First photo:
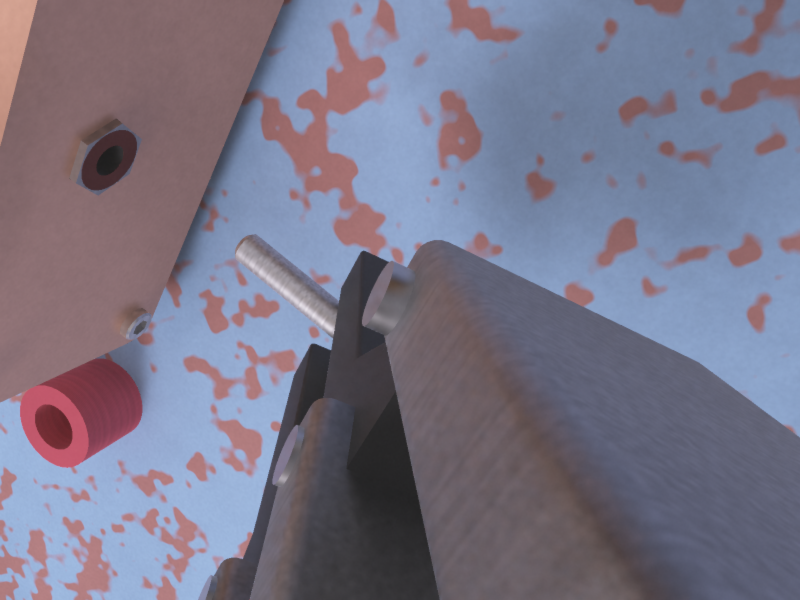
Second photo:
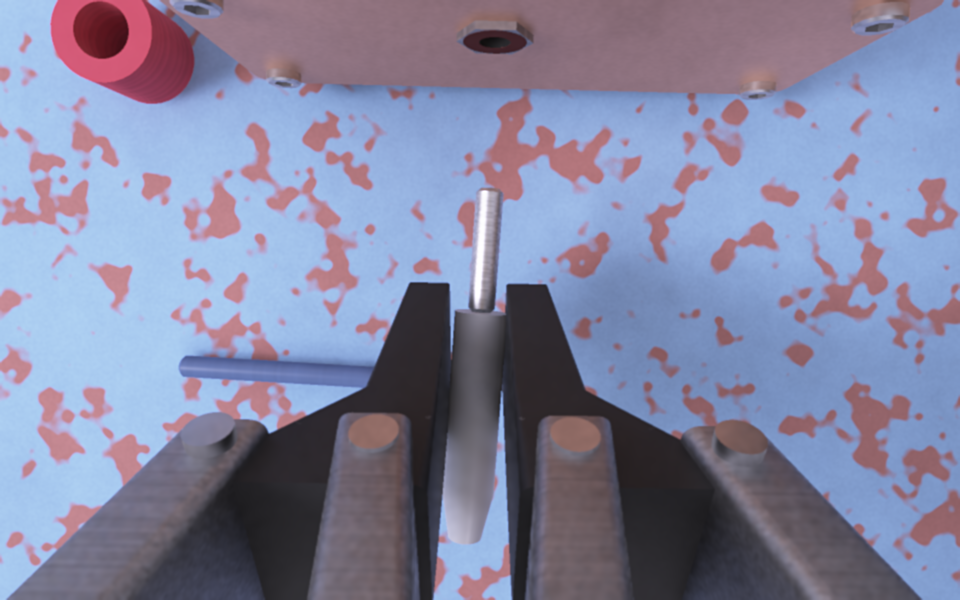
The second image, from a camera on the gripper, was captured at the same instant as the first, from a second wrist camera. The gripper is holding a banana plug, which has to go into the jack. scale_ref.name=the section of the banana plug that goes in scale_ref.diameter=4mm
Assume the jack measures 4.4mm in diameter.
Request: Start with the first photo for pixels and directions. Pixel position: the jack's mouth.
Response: (110, 160)
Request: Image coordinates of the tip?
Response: (243, 244)
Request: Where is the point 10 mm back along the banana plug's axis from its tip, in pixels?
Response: (304, 293)
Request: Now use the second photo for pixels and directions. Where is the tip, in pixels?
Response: (490, 188)
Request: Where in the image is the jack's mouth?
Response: (494, 42)
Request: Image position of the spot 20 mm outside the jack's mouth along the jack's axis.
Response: (490, 190)
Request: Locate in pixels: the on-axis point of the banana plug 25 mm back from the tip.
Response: (477, 358)
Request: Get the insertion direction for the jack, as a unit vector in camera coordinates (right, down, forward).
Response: [0.03, -1.00, -0.08]
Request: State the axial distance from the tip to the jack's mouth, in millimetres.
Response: 19
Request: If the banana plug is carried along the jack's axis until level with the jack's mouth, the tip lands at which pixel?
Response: (493, 50)
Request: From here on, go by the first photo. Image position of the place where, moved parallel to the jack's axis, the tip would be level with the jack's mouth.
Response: (127, 158)
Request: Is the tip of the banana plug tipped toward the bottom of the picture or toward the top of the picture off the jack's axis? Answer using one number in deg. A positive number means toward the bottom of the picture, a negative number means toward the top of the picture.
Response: -2
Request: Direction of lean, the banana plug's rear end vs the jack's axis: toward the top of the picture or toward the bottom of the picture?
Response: down
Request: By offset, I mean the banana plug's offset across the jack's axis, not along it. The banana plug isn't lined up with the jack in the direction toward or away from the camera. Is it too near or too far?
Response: Too far
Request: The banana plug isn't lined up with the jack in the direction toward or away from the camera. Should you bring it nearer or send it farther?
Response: Nearer
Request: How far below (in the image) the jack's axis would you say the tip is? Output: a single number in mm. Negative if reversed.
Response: -2
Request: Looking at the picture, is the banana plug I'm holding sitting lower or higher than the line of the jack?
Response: higher
